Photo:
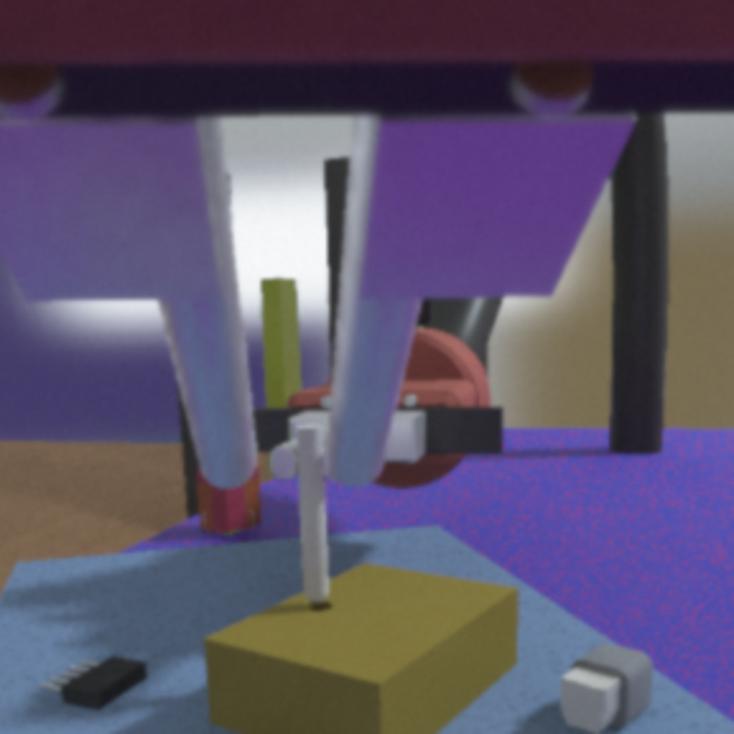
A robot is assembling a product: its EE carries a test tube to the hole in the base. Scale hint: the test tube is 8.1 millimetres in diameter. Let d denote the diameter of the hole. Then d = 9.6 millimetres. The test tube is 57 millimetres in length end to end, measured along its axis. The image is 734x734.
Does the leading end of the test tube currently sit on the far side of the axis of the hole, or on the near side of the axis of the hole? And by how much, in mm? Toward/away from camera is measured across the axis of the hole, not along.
Hard to tell from this view: somewhere between 3 mm to the near side and 8 mm to the far side. A closer look or another angle would help.
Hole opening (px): [317, 606]
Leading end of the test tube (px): [316, 602]
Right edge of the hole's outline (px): [332, 605]
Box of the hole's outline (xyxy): [302, 601, 332, 611]
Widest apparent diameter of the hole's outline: 30 px
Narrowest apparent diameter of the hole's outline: 10 px
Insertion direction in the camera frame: [0.04, 0.97, 0.23]
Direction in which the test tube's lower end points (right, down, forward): [0.05, 0.97, 0.23]
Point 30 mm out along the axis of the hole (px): [313, 516]
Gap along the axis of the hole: 1 mm
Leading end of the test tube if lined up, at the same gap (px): [317, 602]
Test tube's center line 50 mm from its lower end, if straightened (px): [310, 449]
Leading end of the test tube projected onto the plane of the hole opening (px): [316, 606]
